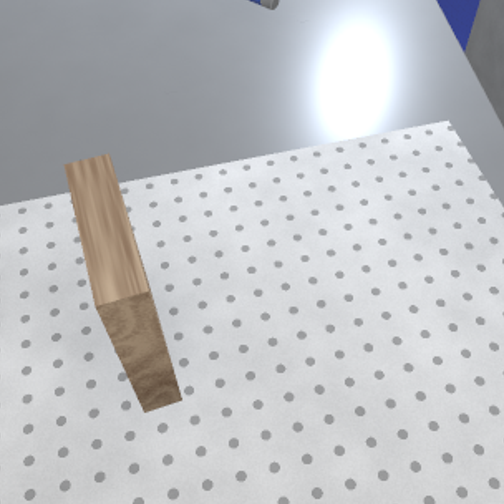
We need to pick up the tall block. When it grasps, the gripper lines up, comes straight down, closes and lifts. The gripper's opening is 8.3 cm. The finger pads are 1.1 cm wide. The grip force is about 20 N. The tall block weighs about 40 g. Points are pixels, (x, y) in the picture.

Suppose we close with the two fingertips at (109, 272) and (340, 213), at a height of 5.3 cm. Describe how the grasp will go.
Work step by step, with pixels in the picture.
Way in: a finger hits the tall block at (92, 240).
Answer: A finger hits the tall block on the way in.
